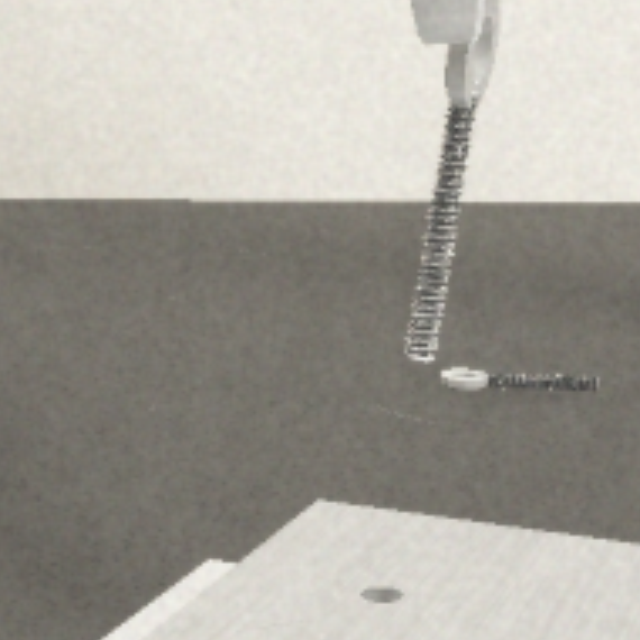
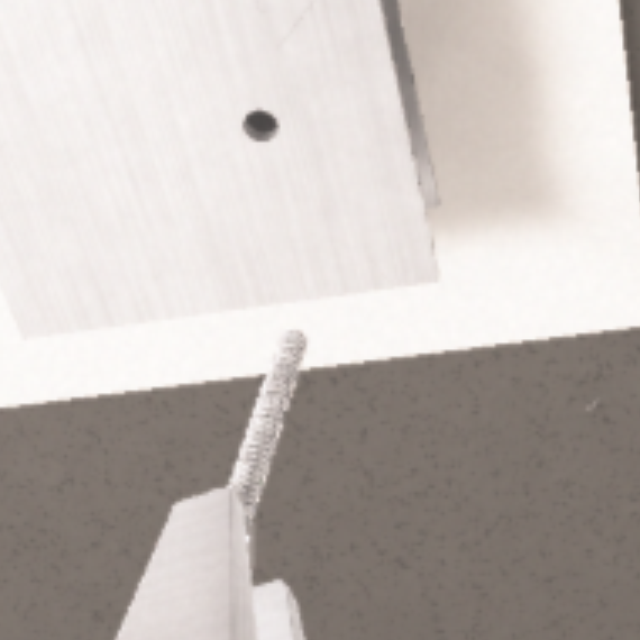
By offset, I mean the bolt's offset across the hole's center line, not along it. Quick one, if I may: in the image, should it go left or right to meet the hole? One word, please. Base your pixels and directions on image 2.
left
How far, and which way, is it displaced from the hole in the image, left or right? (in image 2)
10 mm right
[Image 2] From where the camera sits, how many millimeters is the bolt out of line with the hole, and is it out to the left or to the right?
10 mm, to the right
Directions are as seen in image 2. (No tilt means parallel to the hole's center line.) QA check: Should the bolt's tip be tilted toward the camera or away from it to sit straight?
The tip should be tilted 4° away from the camera.
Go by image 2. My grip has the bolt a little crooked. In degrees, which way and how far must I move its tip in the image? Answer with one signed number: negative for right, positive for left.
6°
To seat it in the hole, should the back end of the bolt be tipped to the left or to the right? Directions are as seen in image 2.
right
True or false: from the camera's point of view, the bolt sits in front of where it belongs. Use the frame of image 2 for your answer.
False
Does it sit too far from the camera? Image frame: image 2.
Yes.
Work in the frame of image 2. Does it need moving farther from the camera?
No.
